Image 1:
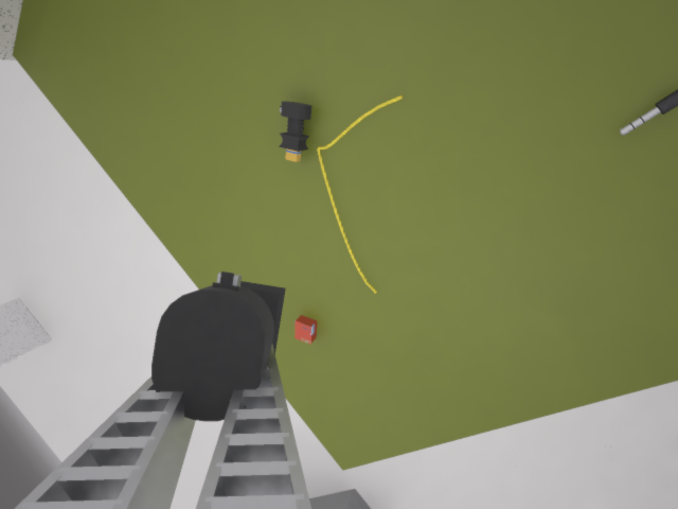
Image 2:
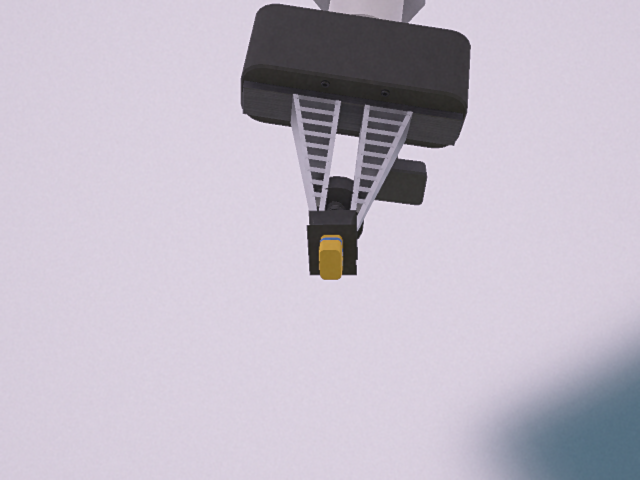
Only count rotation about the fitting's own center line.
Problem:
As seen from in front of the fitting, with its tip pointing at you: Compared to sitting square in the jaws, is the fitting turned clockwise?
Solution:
no
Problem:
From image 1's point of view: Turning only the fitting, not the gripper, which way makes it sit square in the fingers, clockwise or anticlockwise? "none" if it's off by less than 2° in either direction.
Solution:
anticlockwise
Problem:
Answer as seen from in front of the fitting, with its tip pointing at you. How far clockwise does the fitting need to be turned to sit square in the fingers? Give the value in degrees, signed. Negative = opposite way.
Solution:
10
